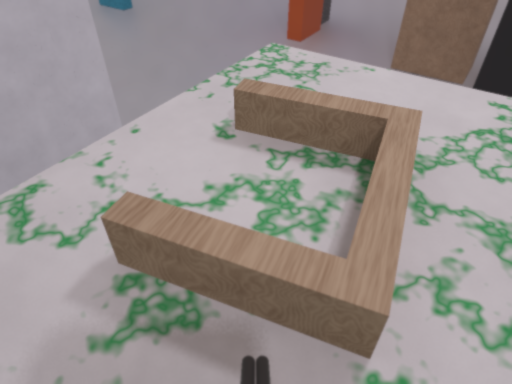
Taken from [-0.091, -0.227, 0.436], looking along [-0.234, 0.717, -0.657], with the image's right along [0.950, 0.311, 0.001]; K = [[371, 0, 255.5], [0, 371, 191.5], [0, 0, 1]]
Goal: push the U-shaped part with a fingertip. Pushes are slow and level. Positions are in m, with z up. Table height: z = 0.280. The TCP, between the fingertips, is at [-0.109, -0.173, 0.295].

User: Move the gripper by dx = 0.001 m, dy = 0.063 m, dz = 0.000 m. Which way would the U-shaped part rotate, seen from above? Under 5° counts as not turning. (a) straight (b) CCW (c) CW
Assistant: a

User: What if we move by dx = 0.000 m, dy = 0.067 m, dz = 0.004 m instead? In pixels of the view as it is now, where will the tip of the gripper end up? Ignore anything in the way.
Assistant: [298, 241]

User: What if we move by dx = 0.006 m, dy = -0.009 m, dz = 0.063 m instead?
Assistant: [269, 312]

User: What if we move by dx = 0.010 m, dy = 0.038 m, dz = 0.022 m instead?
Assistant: [309, 268]

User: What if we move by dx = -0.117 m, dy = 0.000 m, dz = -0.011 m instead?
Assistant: [13, 307]

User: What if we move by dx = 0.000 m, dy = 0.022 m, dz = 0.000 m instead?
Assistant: [272, 327]
